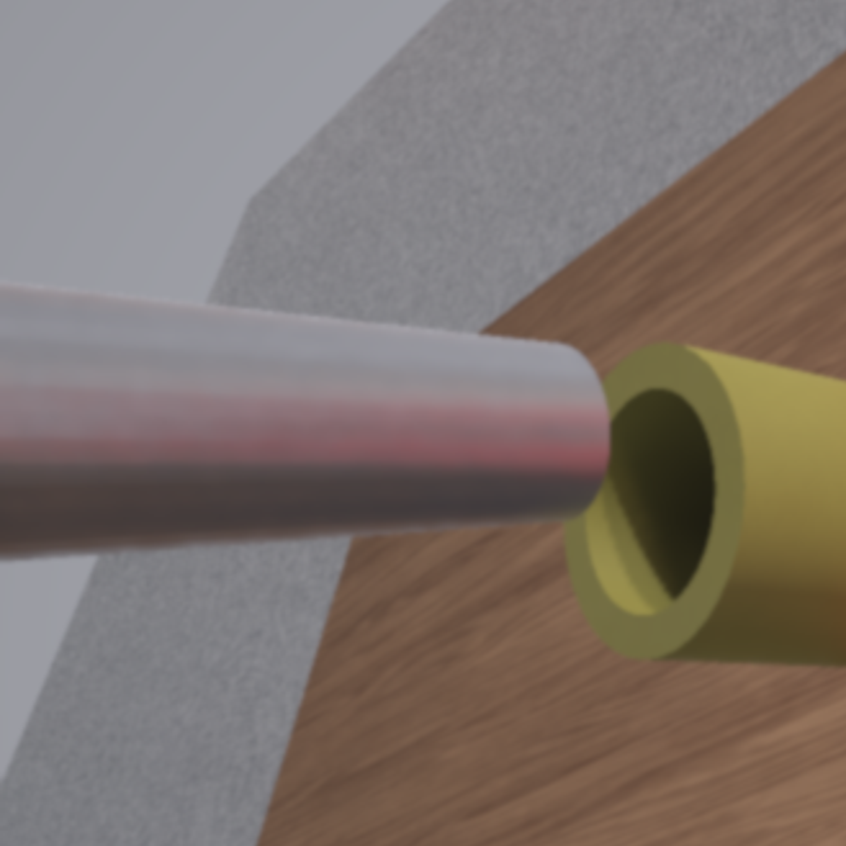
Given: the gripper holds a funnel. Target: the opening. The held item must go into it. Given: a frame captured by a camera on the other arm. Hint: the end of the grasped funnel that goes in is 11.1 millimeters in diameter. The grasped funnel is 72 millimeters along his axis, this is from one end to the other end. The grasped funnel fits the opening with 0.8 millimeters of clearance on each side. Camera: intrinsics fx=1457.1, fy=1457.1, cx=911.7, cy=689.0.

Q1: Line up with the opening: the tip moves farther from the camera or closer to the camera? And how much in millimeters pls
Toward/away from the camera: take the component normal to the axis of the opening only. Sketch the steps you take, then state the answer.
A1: Tip at (558, 433), opening at (647, 501)
Gap along the axis ≈ 7.7 mm
Pushed straight in, it lands at (683, 453)
Its miss has a component of 29.7 px closer to the camera
Scale that way ≈ 10.39 px/mm
Offset = 29.7 / 10.39 = 2.9 mm
So: 2.9 mm farther
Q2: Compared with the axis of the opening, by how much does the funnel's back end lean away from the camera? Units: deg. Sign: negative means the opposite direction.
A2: -4
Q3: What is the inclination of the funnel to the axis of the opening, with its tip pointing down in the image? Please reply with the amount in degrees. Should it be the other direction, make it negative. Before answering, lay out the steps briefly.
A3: Tip at (558, 433)
20 mm back along its center line: (137, 425)
If it were straight, that would be at (127, 365)
The difference has a component of 58.6 px down in the image
At about 24.69 px/mm, that's 58.6 / 24.69 = 2.4 mm
Its back end leans asin(2.4 / 20) = 7° that way, so its tip points up in the image
So: -7
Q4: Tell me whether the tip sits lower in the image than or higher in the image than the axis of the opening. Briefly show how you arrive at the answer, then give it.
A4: Tip at (558, 433), opening at (647, 501)
Gap along the axis ≈ 7.7 mm
Pushed straight in, it lands at (683, 453)
Its miss has a component of 52.9 px up in the image
Scale that way ≈ 18.25 px/mm
Offset = 52.9 / 18.25 = 2.9 mm
So: higher
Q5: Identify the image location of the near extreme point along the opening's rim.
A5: (714, 513)
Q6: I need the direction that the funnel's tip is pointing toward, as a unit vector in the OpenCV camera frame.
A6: [0.68, -0.11, 0.72]
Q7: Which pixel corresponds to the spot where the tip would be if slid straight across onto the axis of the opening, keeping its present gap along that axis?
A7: (523, 486)
